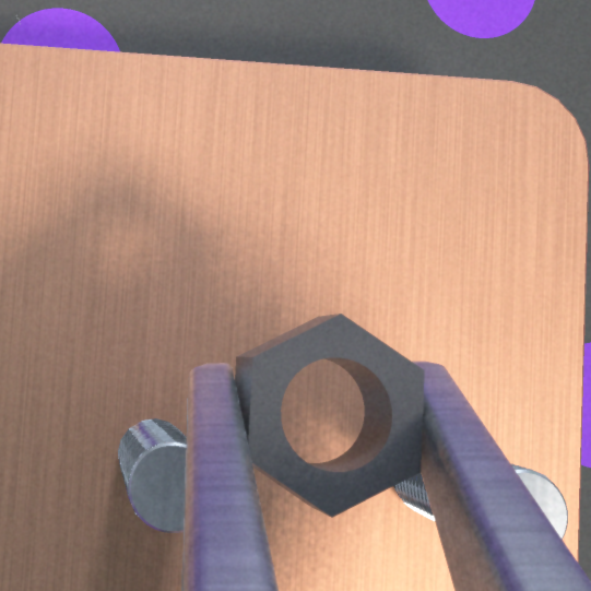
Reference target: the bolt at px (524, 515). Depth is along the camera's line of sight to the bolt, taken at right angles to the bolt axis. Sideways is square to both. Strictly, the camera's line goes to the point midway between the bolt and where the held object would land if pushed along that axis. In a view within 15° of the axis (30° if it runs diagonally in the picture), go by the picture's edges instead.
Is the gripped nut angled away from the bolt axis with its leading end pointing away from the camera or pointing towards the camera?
Towards

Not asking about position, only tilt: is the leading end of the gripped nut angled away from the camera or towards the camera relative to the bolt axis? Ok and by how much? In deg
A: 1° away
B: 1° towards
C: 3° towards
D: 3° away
C

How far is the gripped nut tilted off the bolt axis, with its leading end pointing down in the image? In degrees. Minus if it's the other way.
2

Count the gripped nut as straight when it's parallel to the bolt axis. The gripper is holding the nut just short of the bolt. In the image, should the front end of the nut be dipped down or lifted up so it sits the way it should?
up

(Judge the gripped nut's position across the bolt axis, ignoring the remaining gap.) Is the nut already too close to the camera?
Yes

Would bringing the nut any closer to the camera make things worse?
Yes

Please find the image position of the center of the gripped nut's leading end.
[312, 409]

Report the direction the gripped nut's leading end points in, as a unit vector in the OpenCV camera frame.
[-0.05, 0.13, 0.99]

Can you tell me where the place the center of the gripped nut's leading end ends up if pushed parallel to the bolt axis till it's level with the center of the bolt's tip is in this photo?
[293, 403]

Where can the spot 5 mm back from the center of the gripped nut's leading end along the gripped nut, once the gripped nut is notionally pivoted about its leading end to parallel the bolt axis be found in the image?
[323, 413]
